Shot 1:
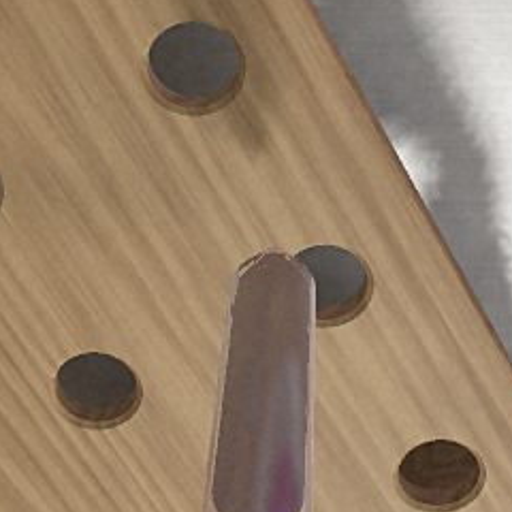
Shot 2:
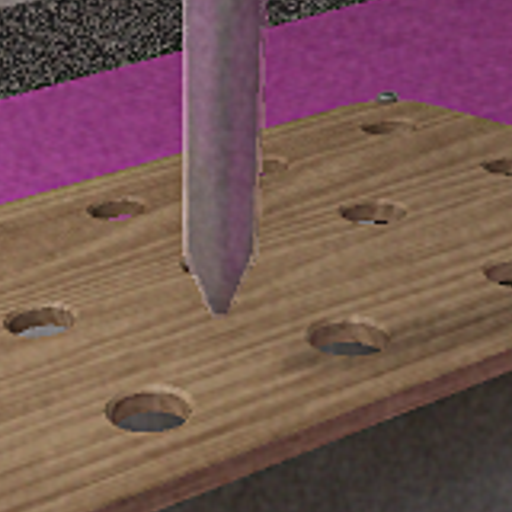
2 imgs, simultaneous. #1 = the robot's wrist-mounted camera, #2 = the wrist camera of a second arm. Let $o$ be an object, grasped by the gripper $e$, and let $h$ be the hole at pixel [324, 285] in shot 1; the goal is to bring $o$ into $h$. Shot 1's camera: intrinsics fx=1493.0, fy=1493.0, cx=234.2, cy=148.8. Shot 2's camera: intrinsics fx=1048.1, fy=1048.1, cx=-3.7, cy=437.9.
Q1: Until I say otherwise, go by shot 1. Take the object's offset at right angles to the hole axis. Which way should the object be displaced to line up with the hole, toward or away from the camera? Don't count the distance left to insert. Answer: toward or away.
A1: away
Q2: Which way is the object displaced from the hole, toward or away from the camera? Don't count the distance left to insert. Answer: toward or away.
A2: toward
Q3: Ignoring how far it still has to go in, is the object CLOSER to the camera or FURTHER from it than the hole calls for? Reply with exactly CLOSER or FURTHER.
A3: CLOSER
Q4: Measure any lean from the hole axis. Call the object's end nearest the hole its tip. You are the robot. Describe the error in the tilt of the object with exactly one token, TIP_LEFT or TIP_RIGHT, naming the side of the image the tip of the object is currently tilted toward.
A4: TIP_RIGHT
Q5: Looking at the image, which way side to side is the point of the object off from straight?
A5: Right
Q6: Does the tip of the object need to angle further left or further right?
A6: Further left
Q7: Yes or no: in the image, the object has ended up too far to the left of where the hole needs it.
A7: Yes
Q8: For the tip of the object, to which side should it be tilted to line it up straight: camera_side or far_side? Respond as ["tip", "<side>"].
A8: ["tip", "camera_side"]
